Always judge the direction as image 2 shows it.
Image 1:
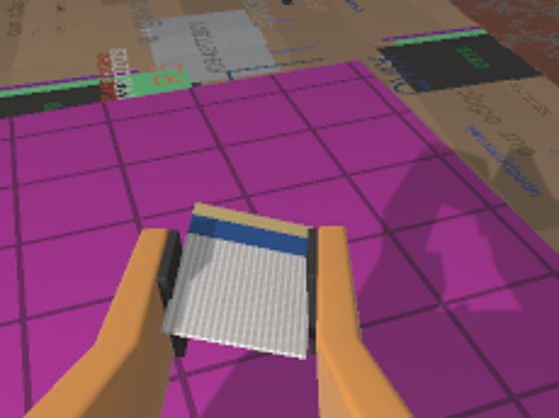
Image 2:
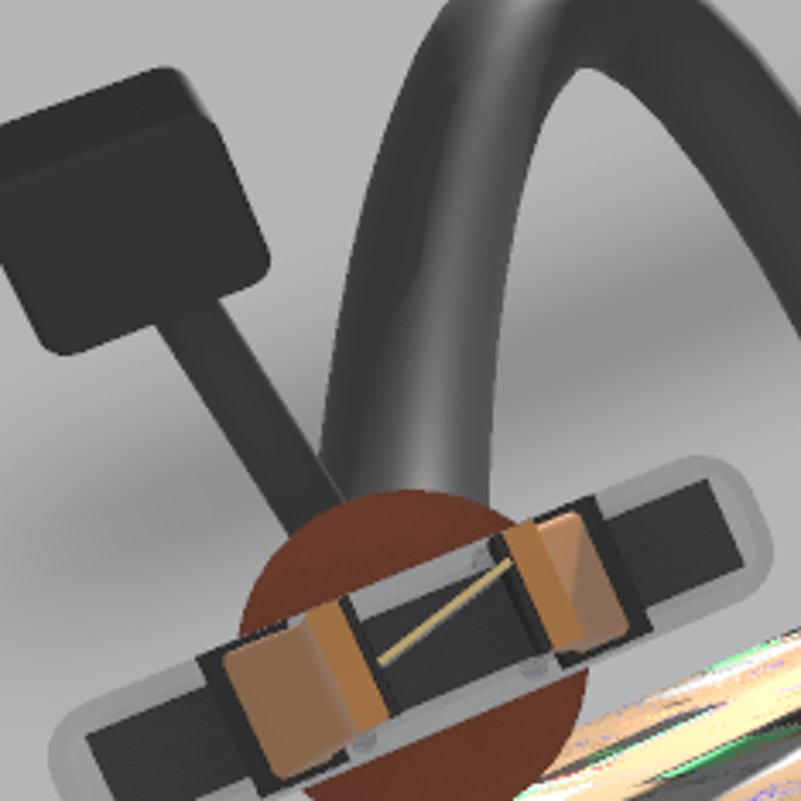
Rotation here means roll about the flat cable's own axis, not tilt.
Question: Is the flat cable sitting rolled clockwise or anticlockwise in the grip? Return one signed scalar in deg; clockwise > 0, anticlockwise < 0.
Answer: -15
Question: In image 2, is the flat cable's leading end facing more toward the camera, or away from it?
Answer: toward
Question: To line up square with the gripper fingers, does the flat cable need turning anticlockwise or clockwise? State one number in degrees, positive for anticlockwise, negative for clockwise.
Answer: -15
